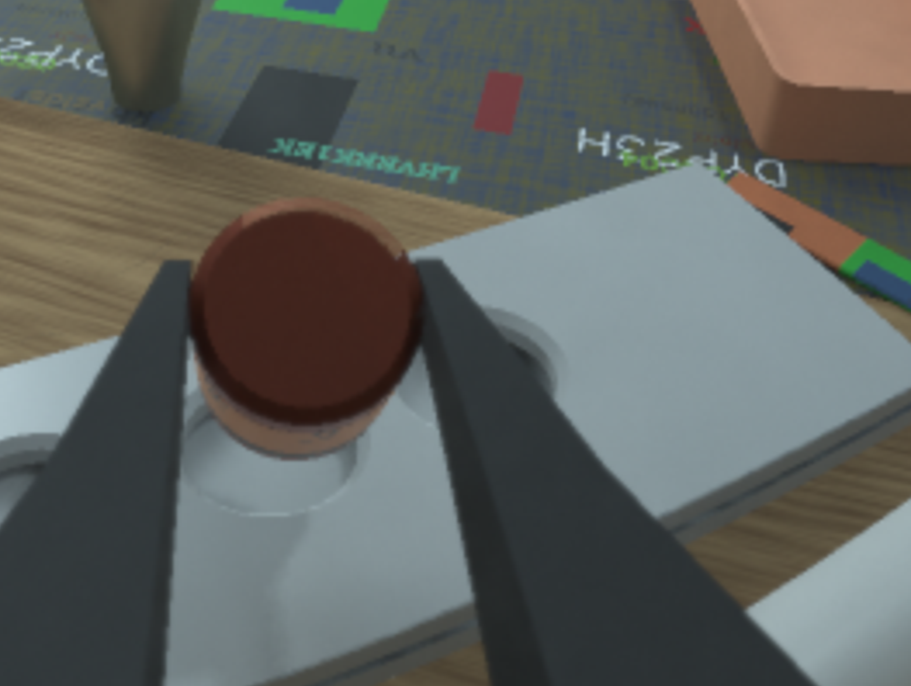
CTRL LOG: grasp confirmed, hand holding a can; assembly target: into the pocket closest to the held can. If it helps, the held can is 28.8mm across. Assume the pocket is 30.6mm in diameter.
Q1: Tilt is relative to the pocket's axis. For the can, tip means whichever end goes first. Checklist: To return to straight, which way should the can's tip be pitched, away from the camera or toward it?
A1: The tip should be pitched 34° toward the camera.
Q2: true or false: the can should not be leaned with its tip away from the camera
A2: true
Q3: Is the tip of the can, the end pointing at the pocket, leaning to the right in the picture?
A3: No
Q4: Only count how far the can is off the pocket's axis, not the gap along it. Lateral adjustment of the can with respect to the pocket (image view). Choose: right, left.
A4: Left
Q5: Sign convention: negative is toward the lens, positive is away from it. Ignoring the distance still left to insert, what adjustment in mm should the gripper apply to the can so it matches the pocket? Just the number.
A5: 10.2
